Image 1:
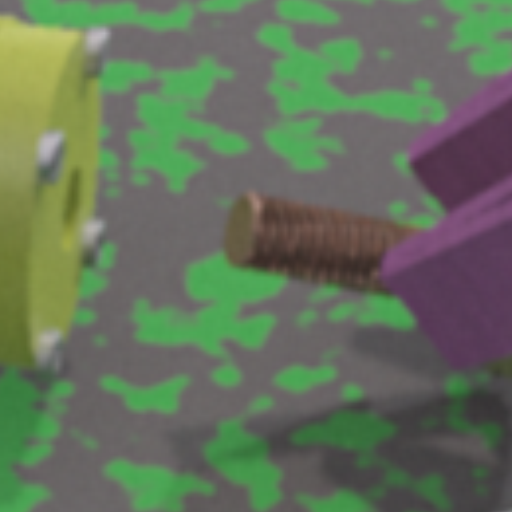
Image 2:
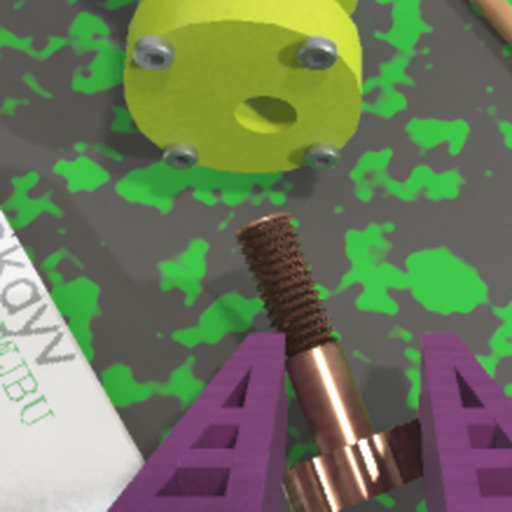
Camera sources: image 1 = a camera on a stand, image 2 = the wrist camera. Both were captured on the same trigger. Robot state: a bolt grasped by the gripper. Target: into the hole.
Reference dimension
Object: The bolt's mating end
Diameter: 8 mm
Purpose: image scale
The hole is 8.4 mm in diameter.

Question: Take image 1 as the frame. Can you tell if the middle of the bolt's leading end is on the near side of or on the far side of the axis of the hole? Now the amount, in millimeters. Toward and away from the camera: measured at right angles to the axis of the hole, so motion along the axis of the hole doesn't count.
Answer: 0.0 mm
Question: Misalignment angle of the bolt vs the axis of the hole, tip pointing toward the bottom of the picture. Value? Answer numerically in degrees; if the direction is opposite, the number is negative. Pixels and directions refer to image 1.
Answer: -3
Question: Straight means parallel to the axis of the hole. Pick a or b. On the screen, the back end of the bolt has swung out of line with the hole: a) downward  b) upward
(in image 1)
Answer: a
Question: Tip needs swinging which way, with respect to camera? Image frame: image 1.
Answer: Away from the camera.
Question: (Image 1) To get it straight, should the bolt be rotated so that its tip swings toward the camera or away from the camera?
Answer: Away from the camera
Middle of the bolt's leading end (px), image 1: (238,229)
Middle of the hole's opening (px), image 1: (72,208)
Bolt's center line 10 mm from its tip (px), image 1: (330,247)
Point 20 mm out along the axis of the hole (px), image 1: (271,234)
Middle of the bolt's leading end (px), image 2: (262,223)
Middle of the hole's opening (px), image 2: (266,115)
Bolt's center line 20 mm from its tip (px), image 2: (318,368)
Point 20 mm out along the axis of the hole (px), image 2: (261,246)
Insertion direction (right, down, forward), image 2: [0.00, -0.92, 0.39]
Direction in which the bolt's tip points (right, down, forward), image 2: [-0.36, -0.93, 0.06]
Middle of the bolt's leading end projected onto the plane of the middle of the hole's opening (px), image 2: (266,115)
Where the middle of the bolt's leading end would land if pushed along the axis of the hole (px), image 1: (72,208)
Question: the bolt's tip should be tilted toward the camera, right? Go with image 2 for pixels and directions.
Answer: no
